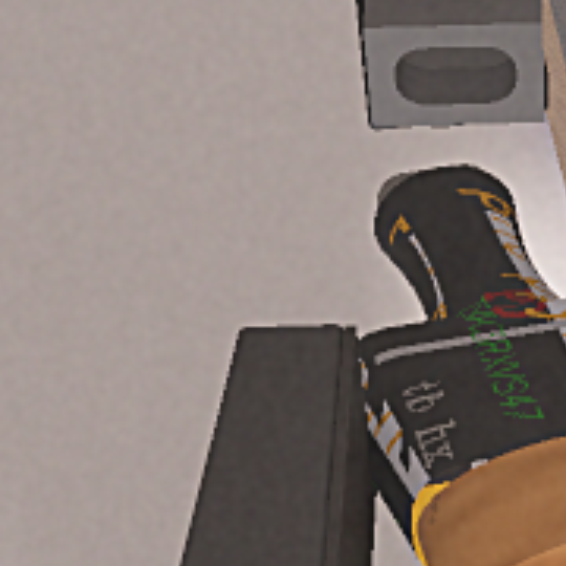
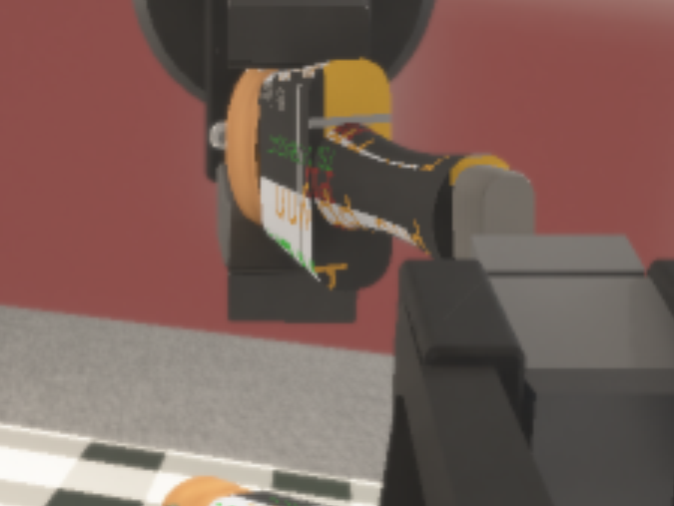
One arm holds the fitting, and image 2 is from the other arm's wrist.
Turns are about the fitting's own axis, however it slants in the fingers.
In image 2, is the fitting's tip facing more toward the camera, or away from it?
toward
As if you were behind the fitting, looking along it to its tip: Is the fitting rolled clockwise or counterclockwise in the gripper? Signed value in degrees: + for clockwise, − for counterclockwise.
-2
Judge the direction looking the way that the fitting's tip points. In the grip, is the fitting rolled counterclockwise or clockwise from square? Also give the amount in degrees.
counterclockwise, 2°
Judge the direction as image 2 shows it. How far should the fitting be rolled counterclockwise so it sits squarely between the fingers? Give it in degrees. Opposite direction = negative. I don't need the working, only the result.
2
